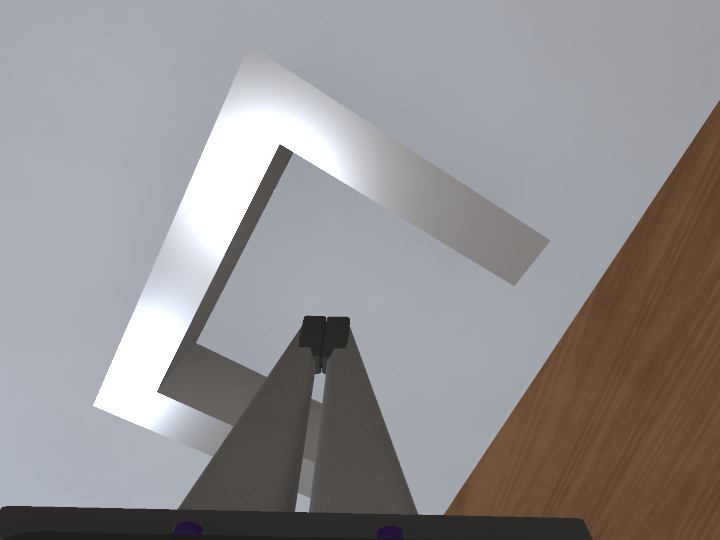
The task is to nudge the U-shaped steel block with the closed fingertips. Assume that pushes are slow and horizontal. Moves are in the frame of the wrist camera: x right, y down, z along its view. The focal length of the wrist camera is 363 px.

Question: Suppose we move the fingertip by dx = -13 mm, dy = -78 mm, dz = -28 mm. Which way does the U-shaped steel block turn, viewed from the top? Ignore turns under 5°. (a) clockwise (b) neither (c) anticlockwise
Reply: c
